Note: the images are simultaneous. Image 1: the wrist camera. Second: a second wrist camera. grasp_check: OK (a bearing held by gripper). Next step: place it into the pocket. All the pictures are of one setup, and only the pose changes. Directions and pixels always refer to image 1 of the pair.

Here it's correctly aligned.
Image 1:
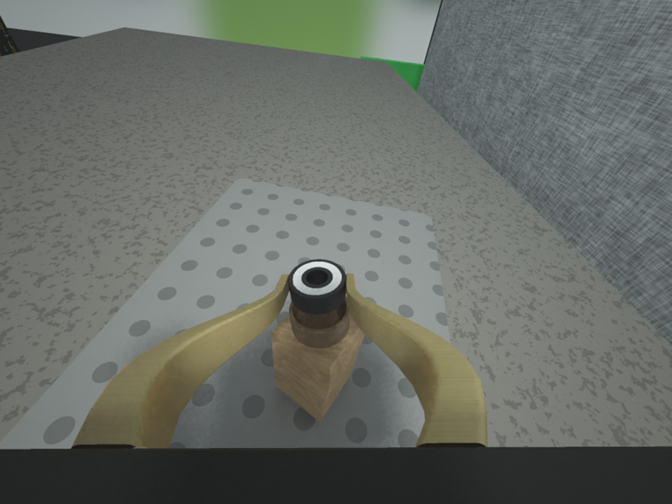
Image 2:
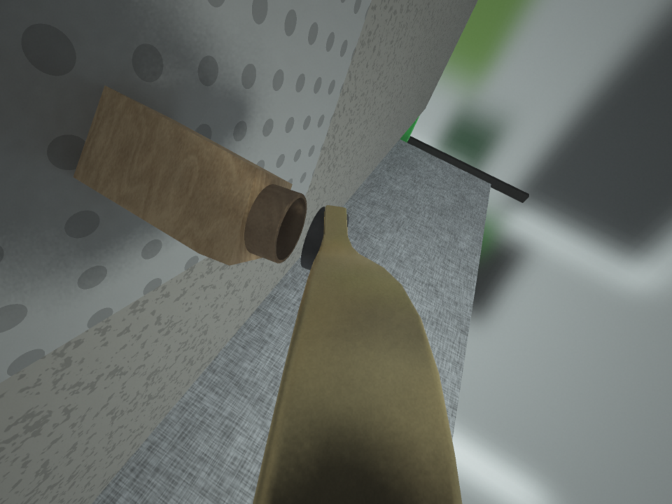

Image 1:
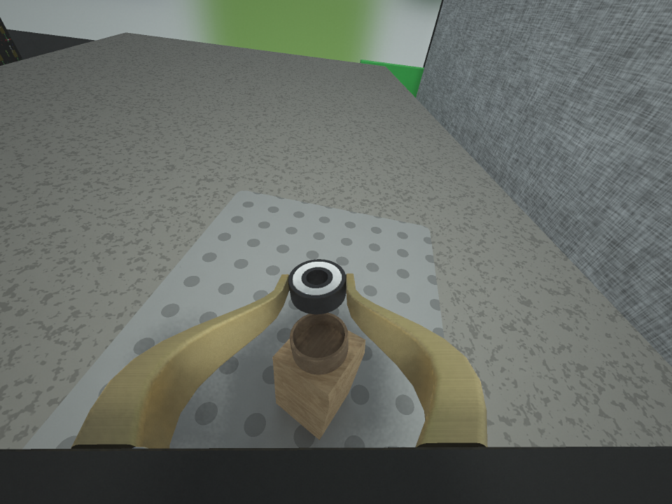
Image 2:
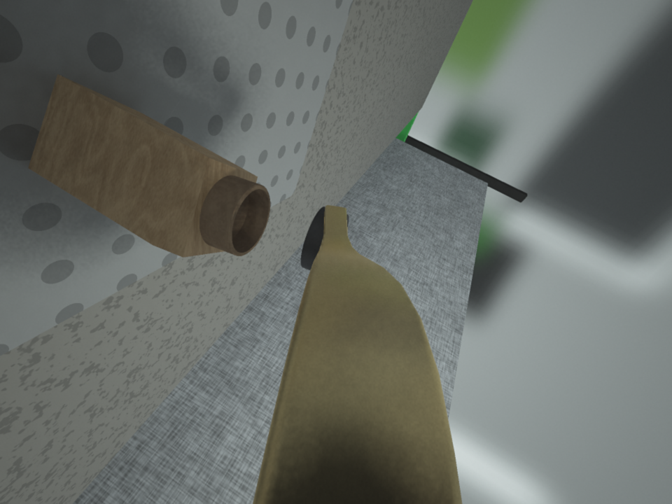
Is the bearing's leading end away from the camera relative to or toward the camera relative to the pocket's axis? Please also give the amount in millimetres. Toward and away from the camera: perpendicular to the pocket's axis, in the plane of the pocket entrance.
Away, 4.7 mm
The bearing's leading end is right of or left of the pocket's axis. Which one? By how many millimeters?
Right, 1.5 mm
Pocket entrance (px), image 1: (318, 334)
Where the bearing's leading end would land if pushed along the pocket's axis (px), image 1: (321, 326)

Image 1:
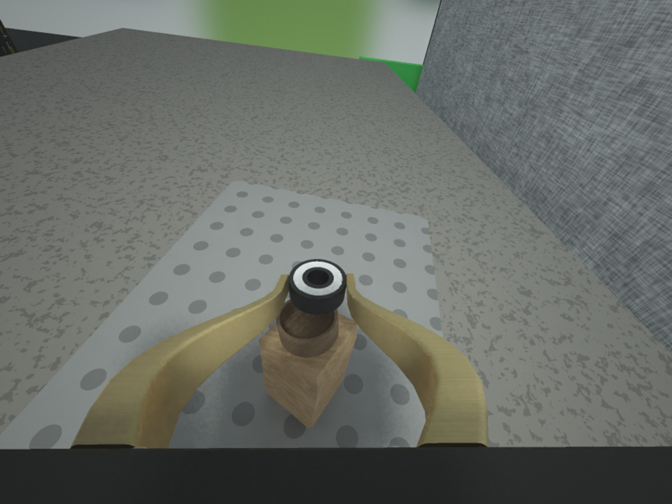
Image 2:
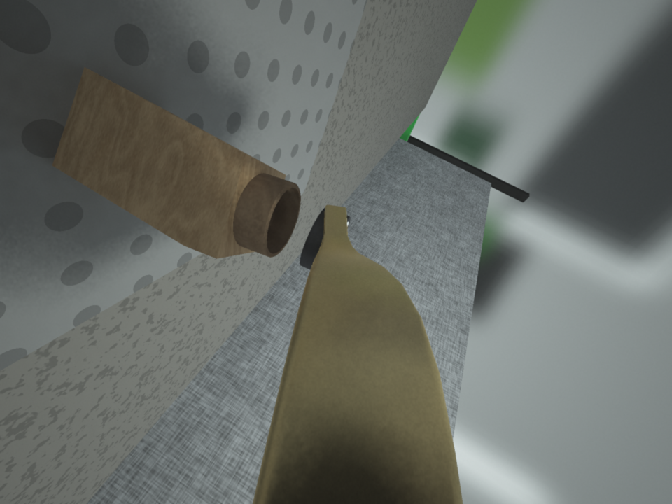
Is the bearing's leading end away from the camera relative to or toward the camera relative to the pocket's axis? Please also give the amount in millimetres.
Away, 3.0 mm
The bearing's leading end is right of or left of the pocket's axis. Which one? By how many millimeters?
Right, 5.8 mm
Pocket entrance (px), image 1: (307, 315)
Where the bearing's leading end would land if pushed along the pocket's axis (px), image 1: (318, 309)

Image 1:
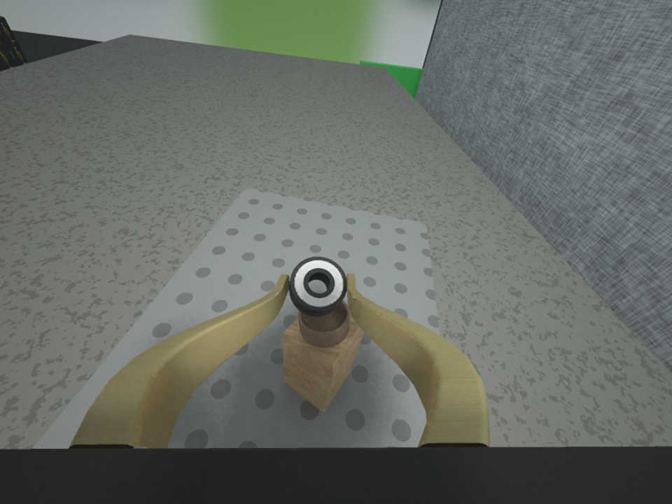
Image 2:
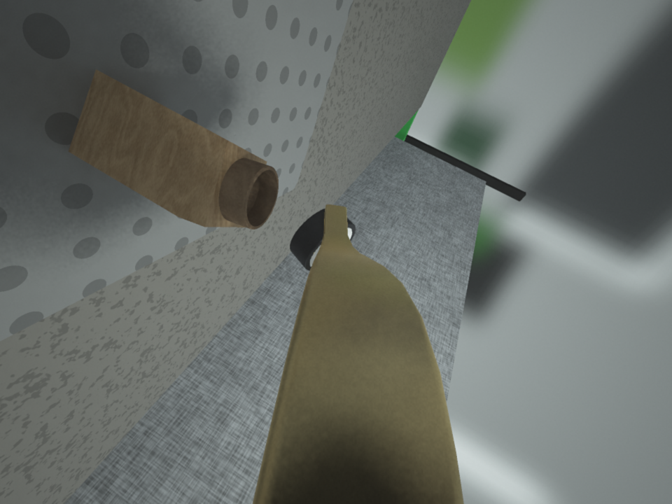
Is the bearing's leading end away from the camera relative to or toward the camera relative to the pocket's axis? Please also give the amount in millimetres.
Toward, 11.4 mm
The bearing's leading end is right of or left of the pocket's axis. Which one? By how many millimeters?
Left, 2.9 mm
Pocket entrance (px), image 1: (323, 312)
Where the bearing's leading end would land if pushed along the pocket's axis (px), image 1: (319, 329)

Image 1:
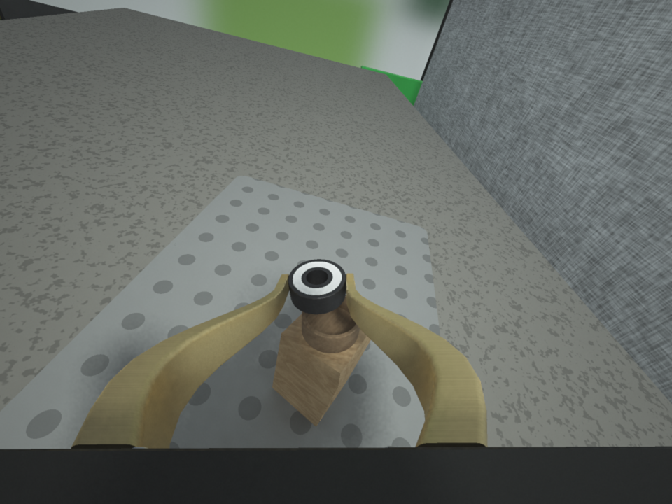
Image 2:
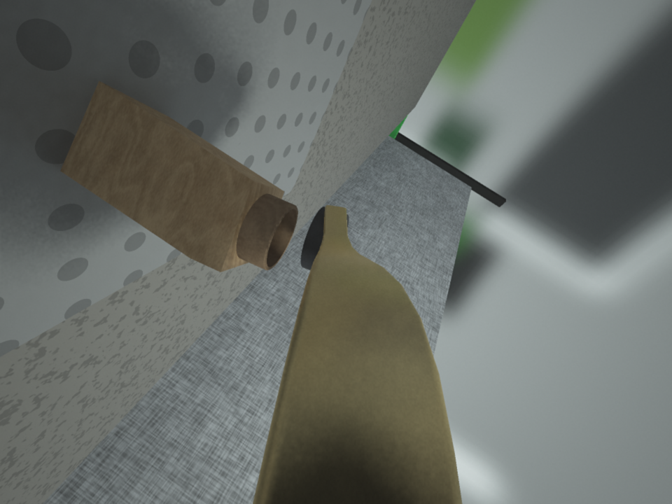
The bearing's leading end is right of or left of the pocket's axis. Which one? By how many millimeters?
Left, 7.5 mm
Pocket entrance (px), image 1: (332, 312)
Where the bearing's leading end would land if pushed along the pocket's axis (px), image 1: (317, 311)

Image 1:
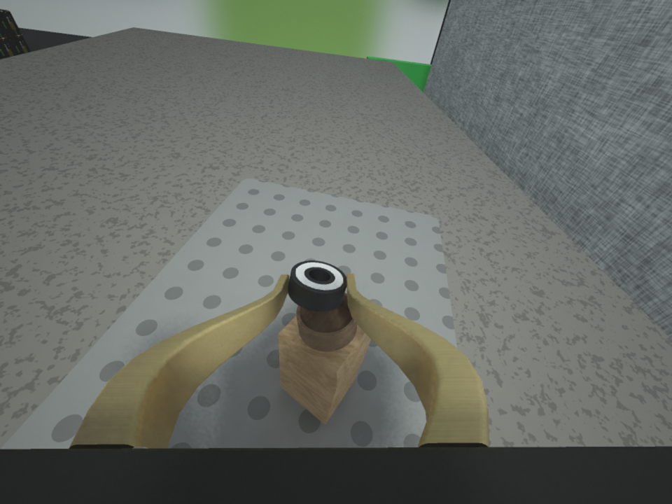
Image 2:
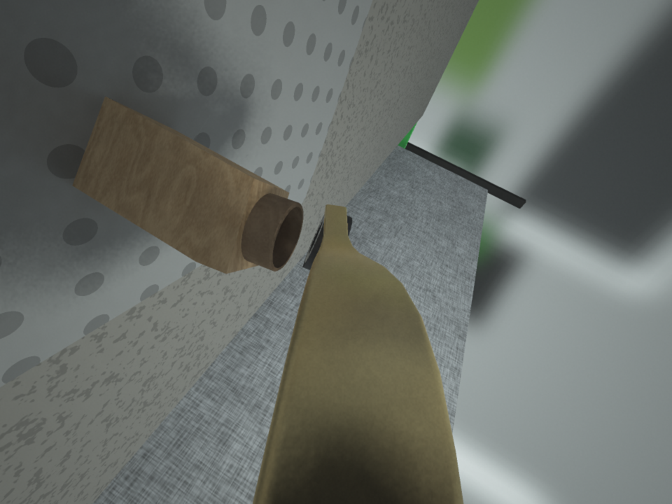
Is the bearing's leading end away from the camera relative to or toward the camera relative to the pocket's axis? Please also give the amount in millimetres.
Away, 1.0 mm
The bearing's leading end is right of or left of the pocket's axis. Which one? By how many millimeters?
Left, 4.9 mm
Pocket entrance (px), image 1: (326, 309)
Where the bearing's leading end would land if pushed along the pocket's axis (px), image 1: (317, 309)
